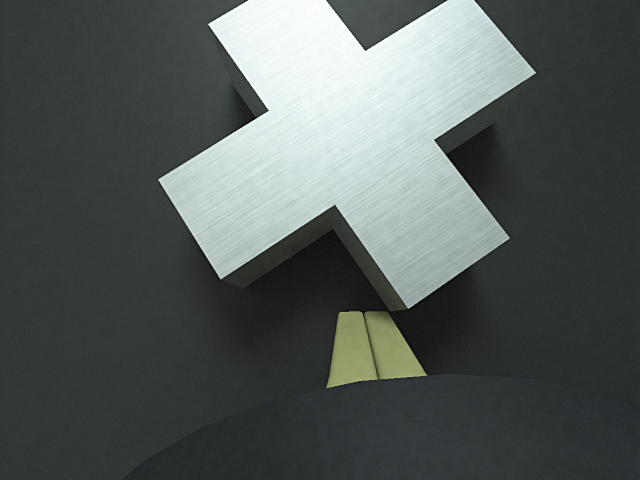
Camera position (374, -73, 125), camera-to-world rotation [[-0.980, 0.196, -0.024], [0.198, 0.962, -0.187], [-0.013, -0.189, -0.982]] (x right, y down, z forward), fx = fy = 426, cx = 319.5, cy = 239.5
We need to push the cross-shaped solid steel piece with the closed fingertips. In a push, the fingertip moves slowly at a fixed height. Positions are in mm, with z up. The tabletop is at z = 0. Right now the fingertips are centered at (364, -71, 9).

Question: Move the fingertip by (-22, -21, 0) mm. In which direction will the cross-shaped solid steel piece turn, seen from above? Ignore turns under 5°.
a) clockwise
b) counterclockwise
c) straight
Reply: b

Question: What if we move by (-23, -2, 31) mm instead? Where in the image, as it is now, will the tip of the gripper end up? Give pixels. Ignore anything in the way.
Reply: (485, 290)

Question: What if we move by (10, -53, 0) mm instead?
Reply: (291, 147)

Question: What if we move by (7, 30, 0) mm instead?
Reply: (360, 446)
